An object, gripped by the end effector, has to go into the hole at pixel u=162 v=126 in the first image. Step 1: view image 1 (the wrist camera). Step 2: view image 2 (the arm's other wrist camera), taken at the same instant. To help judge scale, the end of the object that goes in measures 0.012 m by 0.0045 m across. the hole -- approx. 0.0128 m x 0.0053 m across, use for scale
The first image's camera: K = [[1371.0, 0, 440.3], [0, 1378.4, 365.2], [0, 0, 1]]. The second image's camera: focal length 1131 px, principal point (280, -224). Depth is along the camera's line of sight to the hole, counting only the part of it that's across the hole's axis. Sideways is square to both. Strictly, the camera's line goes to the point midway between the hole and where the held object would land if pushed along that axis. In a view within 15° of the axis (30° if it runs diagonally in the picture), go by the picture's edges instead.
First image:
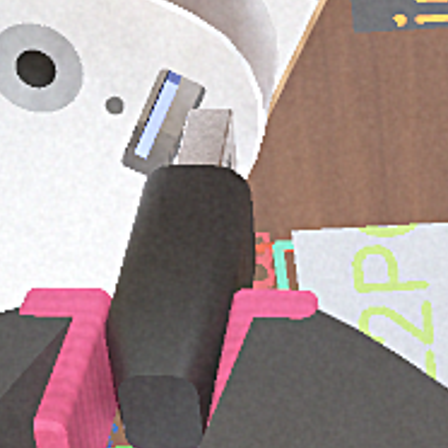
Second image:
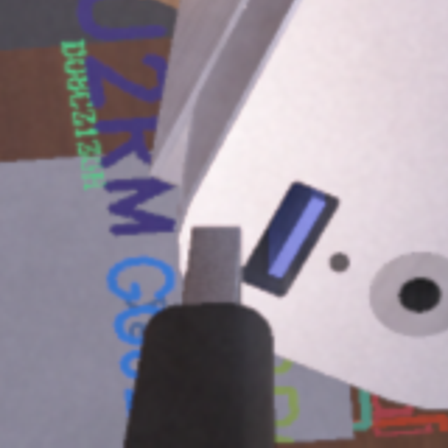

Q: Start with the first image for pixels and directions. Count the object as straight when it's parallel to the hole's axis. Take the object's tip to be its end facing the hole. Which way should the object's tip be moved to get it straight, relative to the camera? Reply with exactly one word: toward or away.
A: away
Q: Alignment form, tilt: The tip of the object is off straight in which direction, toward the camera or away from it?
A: The tip is off straight by 5.6° toward the camera.
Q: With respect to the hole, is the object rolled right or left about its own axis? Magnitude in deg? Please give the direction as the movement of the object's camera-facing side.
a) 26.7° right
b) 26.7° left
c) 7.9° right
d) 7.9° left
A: b
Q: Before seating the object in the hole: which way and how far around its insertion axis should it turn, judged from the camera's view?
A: clockwise 26.7°
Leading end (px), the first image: (215, 158)
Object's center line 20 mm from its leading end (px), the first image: (191, 271)
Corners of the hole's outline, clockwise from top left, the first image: (161, 66), (207, 88), (163, 184), (118, 164)
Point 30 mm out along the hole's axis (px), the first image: (112, 266)
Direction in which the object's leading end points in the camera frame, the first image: [-0.01, -0.65, 0.76]
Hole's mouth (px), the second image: (288, 240)
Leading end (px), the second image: (217, 284)
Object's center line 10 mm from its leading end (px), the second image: (211, 360)
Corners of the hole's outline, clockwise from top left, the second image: (293, 178), (343, 199), (283, 300), (235, 280)
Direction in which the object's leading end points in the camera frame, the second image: [0.00, -0.18, 0.98]
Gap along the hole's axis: 6 mm
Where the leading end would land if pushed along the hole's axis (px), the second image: (221, 236)
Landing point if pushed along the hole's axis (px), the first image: (222, 131)
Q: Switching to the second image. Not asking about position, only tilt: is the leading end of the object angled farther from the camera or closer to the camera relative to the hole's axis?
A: Farther
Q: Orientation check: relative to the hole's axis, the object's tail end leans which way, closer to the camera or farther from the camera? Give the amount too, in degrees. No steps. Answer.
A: 5.9° closer
